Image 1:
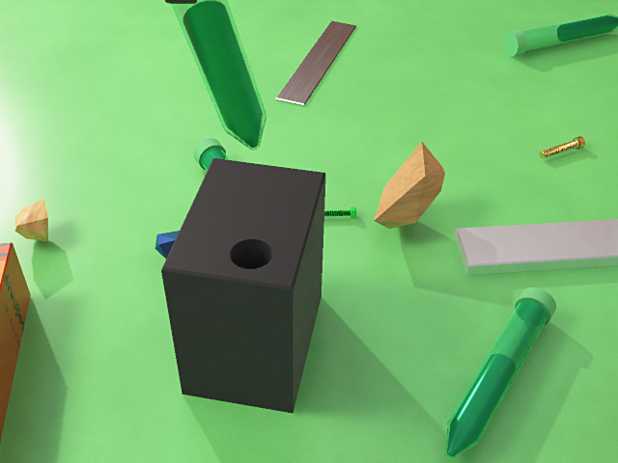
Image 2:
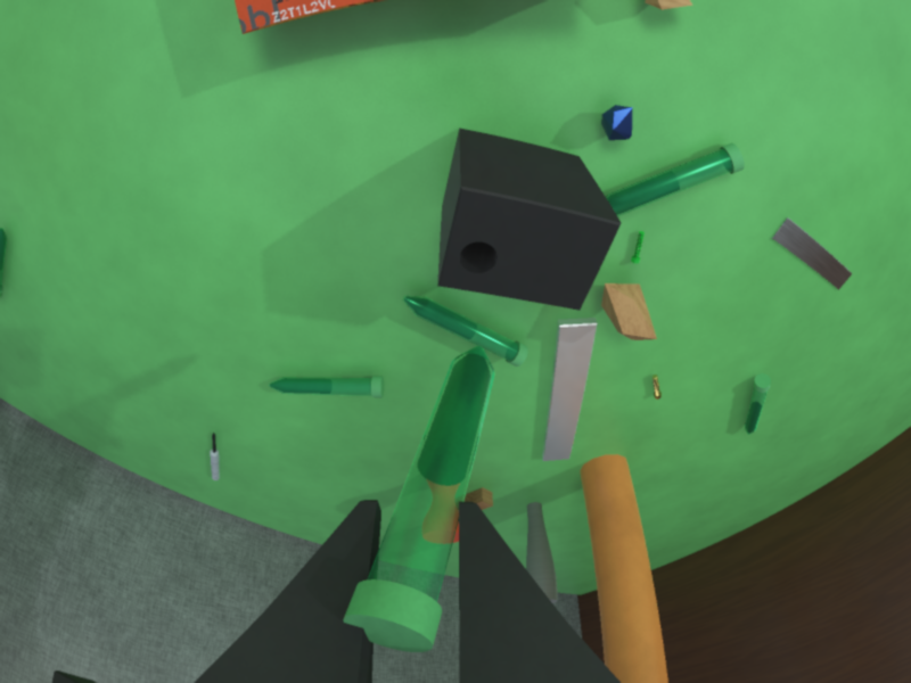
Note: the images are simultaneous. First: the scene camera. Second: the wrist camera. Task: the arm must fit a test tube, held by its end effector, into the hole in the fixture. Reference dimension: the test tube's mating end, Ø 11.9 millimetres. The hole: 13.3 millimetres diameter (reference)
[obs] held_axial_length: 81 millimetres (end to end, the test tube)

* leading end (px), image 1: [254, 146]
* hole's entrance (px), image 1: [251, 253]
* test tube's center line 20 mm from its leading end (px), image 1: [234, 94]
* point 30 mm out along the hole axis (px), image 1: [247, 178]
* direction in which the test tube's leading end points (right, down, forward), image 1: [0.19, 0.56, 0.81]
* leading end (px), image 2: [478, 350]
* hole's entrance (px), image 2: [478, 257]
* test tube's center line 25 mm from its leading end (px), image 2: [461, 407]
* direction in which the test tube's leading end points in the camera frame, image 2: [0.21, -0.52, 0.83]
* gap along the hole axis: 42.5 mm
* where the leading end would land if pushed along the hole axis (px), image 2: [473, 263]
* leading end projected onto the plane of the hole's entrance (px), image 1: [259, 257]
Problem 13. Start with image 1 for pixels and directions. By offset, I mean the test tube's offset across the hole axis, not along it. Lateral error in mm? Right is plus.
2.4 mm
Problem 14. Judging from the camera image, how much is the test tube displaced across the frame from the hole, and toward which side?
2.4 mm toward the right
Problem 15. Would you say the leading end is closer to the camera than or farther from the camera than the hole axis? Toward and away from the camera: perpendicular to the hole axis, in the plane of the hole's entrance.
closer
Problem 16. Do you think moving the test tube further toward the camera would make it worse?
Yes
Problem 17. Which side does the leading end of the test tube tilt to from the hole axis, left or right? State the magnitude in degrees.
13° right
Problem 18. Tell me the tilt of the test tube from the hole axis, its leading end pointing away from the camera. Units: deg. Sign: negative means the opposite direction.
11
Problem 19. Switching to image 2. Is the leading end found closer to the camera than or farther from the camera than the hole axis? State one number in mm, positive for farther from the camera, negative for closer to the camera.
2.4
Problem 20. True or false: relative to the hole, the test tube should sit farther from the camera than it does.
False
